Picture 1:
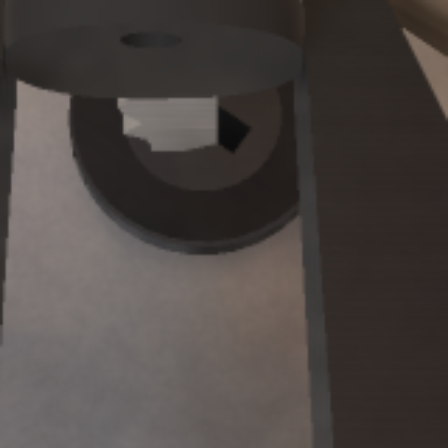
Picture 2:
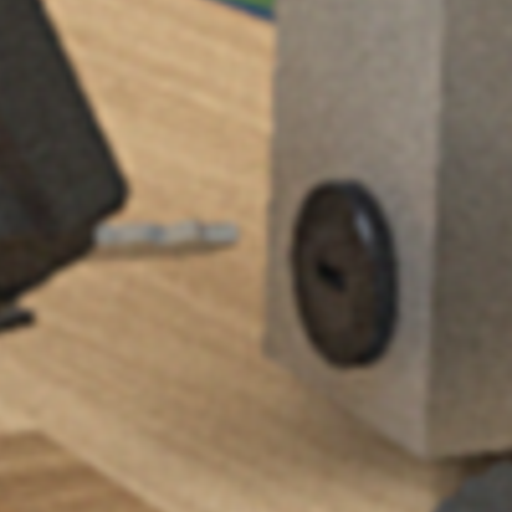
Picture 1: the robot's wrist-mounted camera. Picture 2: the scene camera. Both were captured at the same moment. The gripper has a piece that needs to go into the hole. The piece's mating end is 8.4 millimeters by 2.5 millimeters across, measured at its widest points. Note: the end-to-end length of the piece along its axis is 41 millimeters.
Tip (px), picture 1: x=167, y=136
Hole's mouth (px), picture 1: x=202, y=113
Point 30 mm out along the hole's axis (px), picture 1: x=209, y=8
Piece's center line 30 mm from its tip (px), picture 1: x=154, y=41
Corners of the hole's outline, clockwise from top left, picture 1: x=172, y=73, x=251, y=128, x=233, y=154, x=153, y=99
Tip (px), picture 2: x=234, y=234
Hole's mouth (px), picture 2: x=330, y=275
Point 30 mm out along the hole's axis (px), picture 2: x=118, y=298
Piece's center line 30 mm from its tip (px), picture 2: x=17, y=245
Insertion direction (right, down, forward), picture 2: [0.88, -0.03, 0.48]
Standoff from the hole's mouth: 13.7 mm
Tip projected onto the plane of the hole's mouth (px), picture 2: x=330, y=224
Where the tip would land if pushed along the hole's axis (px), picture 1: x=167, y=175

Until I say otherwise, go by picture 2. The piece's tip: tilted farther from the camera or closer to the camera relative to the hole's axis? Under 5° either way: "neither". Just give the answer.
neither

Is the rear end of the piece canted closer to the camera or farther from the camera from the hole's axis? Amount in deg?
Closer, 1°

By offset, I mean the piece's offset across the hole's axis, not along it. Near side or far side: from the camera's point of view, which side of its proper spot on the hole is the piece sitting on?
Near side

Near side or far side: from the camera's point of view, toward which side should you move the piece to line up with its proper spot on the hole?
Far side

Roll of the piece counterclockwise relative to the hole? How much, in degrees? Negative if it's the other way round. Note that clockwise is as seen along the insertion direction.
35

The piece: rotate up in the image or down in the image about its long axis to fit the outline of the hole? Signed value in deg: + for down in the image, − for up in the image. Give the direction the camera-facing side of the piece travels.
35

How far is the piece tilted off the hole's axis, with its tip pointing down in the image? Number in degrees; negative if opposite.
3

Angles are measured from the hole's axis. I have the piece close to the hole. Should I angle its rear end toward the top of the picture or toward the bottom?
Bottom

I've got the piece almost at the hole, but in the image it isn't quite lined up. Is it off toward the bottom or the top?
top

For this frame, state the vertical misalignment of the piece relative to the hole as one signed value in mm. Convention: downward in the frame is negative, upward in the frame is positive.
+6.5 mm
